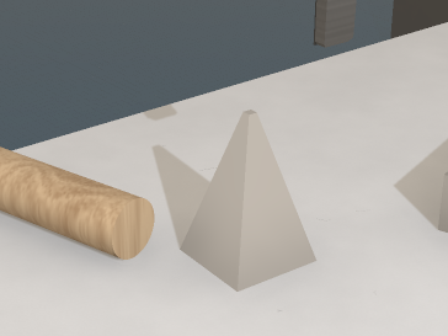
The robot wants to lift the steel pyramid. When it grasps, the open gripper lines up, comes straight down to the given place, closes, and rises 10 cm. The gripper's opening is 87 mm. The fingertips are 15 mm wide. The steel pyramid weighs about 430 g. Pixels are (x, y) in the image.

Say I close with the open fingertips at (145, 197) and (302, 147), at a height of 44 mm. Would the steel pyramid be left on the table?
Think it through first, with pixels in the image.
Way in: clear.
The fingers overlap it by 28 mm from their tips.
Width at the pads: 20 mm
Once gripped, the pads press on it about 15° from head-on.
Weight: about 430 g
Center of mass: (248, 217), 4 mm horizontally from the middle of where it's gripped
The pads can hold that.
Answer: No.
